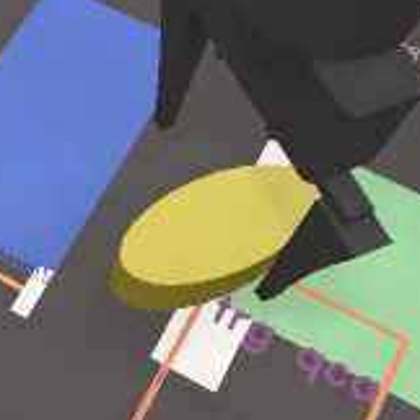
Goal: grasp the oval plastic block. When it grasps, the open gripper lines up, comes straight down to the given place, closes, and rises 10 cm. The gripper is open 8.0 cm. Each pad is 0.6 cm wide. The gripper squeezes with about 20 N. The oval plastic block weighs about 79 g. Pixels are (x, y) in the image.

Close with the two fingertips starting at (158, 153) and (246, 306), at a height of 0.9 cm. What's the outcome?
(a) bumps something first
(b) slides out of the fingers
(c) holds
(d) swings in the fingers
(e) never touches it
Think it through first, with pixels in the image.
Way in: clear.
The fingers overlap it by 2.0 cm from their tips.
Width at the pads: 4.2 cm
Once gripped, the pads press on it head-on.
Weight: about 79 g
Center of mass: (212, 238), 0.0 cm horizontally from the middle of where it's gripped
The pads can hold that.
Answer: c
